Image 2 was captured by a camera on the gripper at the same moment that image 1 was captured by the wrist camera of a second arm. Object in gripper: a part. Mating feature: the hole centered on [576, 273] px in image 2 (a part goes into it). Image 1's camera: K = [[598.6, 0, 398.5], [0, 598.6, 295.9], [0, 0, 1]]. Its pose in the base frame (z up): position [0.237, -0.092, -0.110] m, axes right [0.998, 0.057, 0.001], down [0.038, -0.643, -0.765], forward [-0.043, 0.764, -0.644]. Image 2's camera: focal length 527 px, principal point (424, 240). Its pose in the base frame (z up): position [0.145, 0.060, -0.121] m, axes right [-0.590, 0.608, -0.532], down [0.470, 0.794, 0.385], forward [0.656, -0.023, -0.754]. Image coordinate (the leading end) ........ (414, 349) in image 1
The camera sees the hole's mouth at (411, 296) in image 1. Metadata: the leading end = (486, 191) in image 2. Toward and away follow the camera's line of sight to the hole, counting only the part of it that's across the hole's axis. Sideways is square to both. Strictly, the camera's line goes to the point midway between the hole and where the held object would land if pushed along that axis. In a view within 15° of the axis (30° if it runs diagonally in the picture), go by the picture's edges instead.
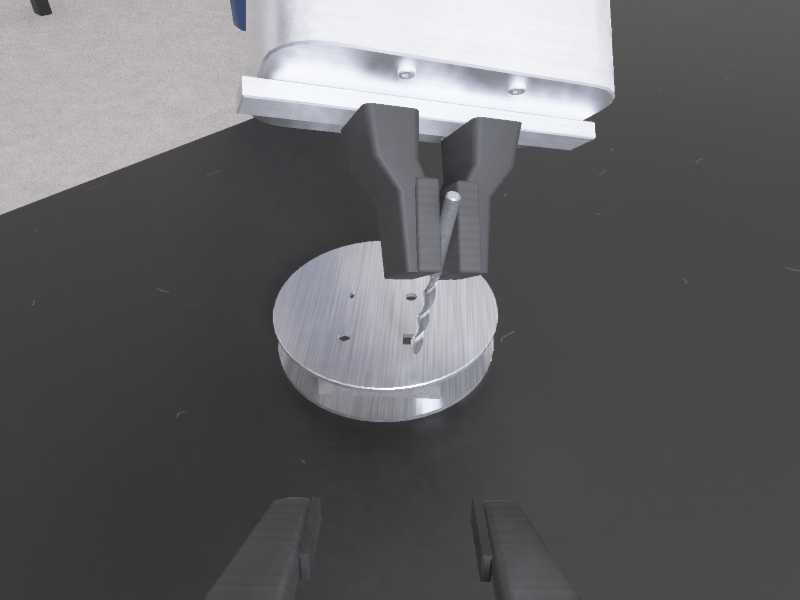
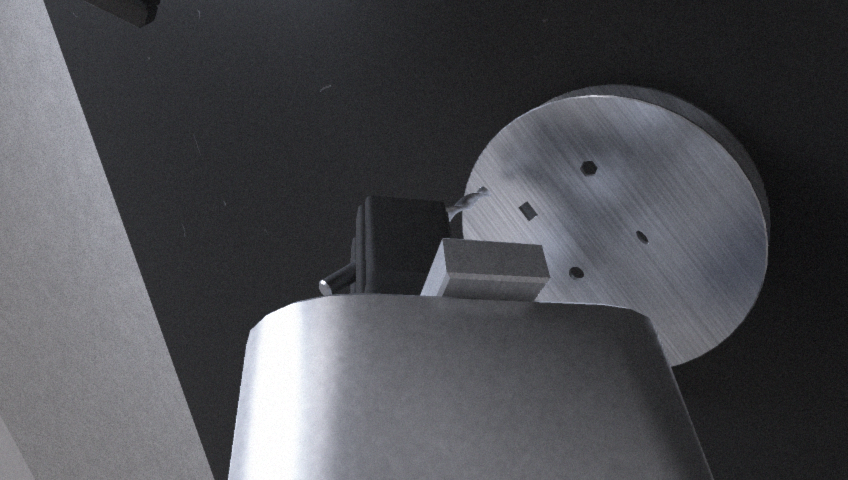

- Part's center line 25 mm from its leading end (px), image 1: (427, 298)
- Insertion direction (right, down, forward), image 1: [0.00, 0.77, 0.64]
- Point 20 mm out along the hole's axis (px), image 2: (554, 304)
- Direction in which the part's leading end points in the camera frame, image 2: [0.65, -0.41, 0.65]
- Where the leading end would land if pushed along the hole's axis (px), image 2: (496, 183)
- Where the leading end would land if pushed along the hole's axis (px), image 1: (414, 364)

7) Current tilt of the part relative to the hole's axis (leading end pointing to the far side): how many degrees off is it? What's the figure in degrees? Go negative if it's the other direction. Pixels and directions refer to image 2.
-8

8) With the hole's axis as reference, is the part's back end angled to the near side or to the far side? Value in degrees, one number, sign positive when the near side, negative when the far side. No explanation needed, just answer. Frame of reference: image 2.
-8

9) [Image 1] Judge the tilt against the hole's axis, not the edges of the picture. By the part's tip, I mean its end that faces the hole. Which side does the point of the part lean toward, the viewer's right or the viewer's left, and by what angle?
The viewer's left, 8°

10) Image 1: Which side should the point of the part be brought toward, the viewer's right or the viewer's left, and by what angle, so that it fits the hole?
The viewer's right, 8°
